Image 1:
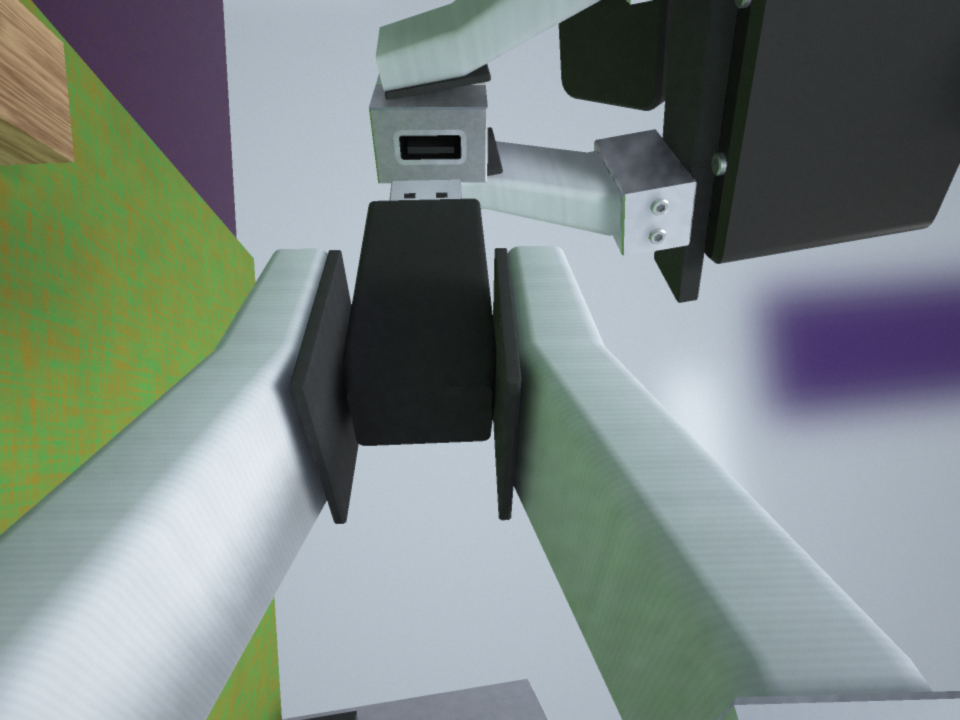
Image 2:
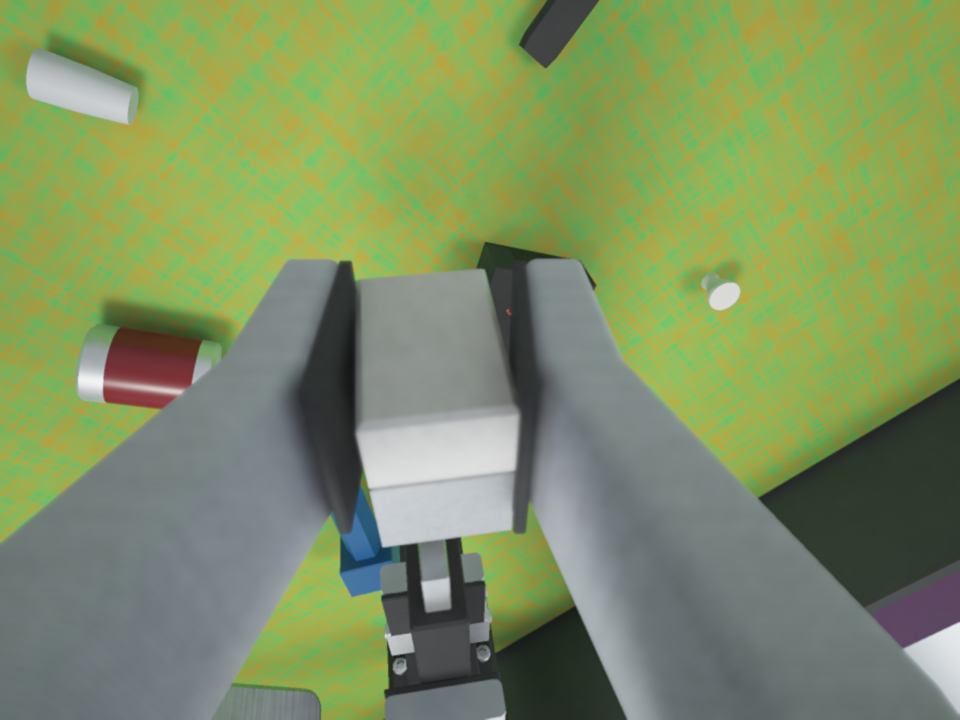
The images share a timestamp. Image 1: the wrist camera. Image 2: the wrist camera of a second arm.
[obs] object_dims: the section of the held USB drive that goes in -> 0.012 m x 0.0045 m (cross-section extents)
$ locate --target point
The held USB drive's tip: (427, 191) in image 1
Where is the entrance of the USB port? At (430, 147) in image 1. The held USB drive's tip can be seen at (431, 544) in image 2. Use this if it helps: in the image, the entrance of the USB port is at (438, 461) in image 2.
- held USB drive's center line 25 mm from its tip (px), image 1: (425, 274)
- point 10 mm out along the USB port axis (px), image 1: (428, 169)
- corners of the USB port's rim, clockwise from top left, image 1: (398, 135), (461, 134), (461, 159), (400, 159)
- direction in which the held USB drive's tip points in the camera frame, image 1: [-0.06, -0.68, 0.73]
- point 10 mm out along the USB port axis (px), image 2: (441, 500)
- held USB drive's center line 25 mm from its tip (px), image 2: (438, 608)
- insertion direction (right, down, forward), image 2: [0.01, -0.70, -0.71]
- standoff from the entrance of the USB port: 23 mm
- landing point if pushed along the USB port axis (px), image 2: (423, 465)
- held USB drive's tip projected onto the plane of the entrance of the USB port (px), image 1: (431, 137)
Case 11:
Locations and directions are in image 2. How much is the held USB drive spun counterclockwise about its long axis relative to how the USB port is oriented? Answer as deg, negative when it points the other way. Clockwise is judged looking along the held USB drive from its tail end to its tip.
0
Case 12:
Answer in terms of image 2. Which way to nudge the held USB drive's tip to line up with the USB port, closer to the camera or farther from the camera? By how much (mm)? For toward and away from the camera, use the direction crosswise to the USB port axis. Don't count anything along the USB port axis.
0 mm
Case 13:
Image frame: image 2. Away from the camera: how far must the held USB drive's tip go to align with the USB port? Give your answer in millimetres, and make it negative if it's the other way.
0
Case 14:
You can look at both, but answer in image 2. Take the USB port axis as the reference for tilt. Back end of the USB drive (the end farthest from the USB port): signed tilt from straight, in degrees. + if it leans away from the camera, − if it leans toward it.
-2°
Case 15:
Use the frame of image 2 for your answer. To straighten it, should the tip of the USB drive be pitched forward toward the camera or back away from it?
The tip should be pitched forward toward the camera.
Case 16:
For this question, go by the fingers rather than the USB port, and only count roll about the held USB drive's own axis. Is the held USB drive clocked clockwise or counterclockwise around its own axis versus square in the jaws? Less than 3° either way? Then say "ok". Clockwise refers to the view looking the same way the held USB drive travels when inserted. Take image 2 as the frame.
ok
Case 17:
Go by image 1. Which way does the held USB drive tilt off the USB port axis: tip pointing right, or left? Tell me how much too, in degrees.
2° left
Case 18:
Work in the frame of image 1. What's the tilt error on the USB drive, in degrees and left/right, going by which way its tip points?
2° left
